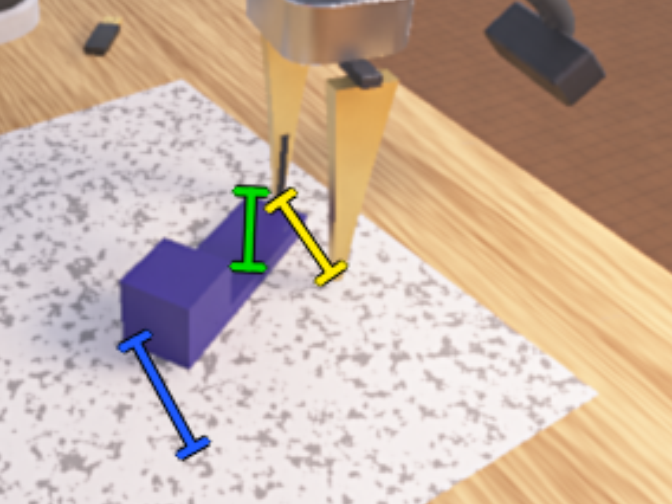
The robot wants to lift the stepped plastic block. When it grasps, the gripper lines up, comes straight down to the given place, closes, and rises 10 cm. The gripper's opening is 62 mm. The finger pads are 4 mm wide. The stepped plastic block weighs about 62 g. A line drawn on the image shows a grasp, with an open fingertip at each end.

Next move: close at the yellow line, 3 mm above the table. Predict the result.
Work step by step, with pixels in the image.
Open fingertips: (280, 200) and (331, 273)
Way in: clear.
The fingers overlap it by 6 mm from their tips.
They meet a corner or a slope.
That's too steep for friction to hold.
Answer: It slips out as the fingers close.
